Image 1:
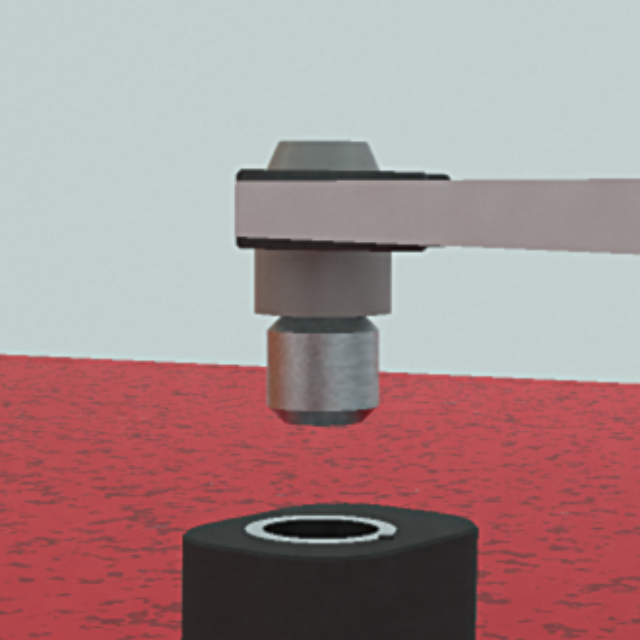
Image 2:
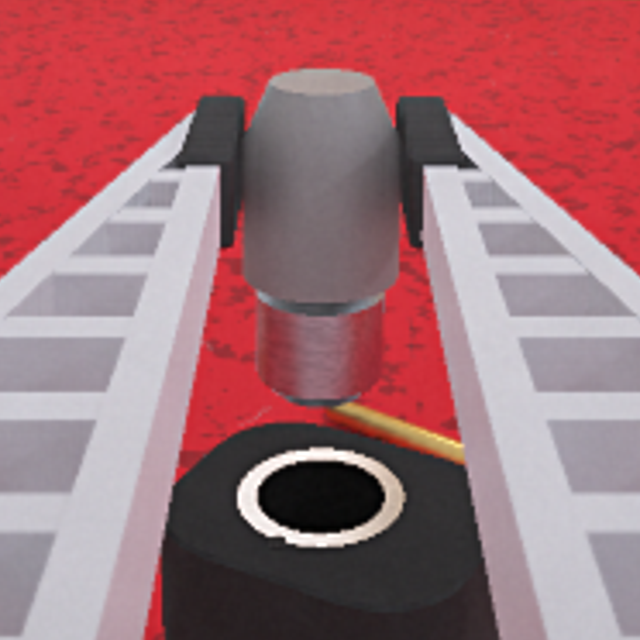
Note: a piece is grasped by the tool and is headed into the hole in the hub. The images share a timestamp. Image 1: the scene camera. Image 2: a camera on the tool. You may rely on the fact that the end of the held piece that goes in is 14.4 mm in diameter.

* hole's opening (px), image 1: (321, 529)
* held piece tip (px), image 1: (323, 421)
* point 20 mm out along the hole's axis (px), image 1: (324, 374)
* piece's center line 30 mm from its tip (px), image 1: (323, 187)
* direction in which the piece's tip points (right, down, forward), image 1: [-0.01, 1.00, 0.06]
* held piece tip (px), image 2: (320, 386)
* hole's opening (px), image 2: (320, 495)
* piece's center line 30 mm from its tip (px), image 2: (321, 133)
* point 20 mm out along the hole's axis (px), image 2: (320, 337)
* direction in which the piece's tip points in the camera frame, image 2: [-0.01, 0.98, 0.21]
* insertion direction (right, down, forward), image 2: [0.00, 0.97, 0.23]
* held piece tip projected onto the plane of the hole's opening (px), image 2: (320, 495)
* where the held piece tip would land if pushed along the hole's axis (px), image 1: (321, 529)

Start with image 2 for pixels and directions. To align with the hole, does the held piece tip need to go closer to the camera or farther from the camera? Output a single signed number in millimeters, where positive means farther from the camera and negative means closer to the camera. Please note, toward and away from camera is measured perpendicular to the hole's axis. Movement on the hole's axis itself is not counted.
0.0
